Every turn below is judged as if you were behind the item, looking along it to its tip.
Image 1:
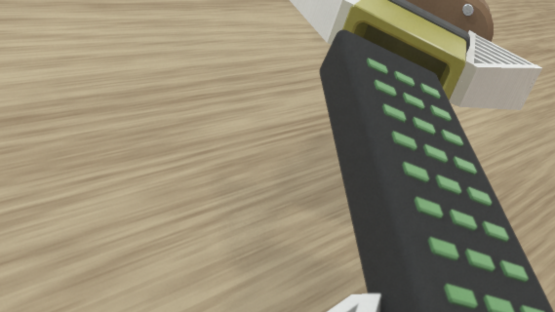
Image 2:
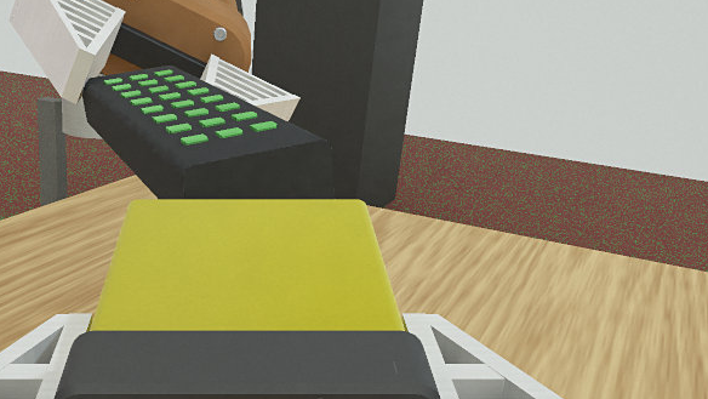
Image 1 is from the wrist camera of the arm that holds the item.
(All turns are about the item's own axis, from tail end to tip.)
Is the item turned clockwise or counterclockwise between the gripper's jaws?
clockwise

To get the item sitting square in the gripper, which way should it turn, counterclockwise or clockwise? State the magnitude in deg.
33° counterclockwise
